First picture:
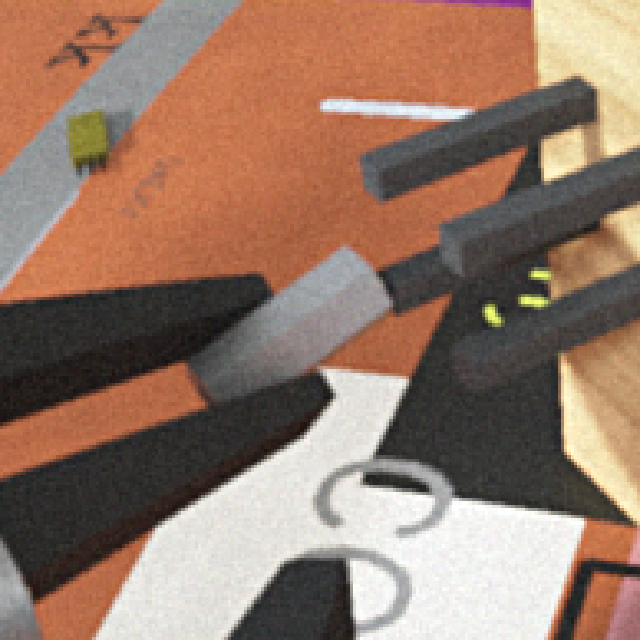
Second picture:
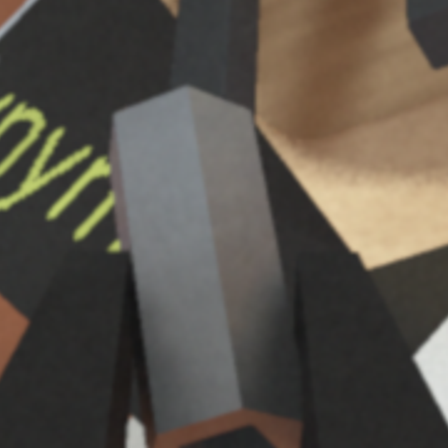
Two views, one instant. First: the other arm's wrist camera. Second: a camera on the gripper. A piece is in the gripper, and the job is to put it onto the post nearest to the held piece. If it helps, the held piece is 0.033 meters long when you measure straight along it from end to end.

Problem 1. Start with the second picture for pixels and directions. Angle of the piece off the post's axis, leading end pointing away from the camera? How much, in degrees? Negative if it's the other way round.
-6
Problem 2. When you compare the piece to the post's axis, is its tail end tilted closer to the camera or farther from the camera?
farther
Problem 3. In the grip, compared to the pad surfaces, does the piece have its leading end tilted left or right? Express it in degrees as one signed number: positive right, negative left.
-8
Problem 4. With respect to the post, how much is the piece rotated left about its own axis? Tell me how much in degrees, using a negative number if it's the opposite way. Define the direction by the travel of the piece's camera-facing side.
-7
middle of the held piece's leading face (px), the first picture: (368, 280)
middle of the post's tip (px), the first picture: (386, 293)
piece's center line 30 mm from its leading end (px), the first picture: (222, 388)
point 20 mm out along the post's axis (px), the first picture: (279, 341)
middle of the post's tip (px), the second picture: (211, 127)
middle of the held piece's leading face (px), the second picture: (178, 134)
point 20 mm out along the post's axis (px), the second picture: (200, 292)
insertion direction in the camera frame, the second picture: [0.04, -0.80, 0.60]
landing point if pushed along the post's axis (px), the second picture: (179, 119)
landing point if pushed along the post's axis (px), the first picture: (379, 276)
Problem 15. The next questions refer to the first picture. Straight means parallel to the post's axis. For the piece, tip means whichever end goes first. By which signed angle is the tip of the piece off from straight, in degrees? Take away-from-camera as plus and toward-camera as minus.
-2°
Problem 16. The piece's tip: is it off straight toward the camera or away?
Toward, by 2°.
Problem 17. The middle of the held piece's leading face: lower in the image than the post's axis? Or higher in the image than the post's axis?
higher
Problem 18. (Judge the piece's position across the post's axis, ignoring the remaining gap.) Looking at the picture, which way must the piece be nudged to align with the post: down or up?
Down
